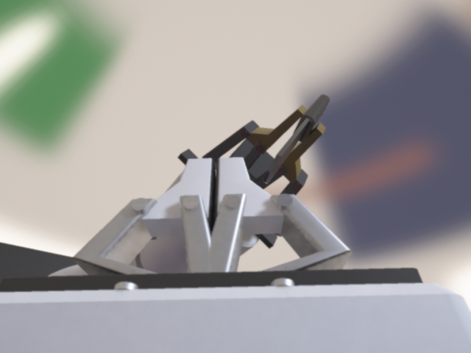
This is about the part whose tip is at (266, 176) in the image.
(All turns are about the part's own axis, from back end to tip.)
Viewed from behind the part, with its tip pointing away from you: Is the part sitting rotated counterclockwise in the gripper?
no
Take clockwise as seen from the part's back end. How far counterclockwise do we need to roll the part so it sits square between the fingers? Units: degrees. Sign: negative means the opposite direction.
19
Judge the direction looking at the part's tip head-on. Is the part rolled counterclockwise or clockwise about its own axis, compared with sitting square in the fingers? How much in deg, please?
counterclockwise, 19 degrees
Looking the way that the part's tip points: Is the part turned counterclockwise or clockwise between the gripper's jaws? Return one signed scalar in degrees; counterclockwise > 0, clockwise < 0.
-19
